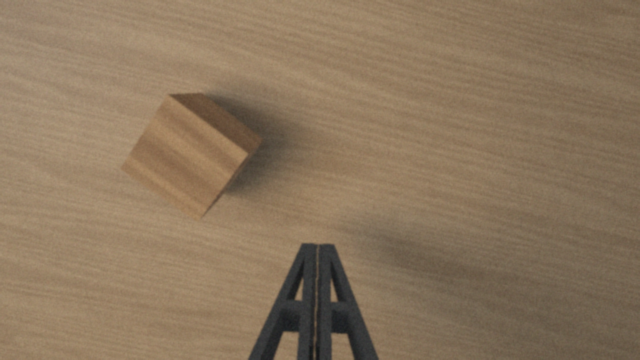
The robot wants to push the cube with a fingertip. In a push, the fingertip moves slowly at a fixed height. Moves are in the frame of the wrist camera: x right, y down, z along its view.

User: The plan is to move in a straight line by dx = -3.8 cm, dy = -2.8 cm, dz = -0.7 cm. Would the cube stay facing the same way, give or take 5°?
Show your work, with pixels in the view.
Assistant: The push goes from [317, 250] to [211, 175].
In the view, it goes mostly left.
The center of mass is at [199, 152]. Projected to the push's height, it's at [188, 159].
The push's line passes through the center of mass.
Pushing left, through the center of mass, slides it with almost no turn.
Answer: Yes.
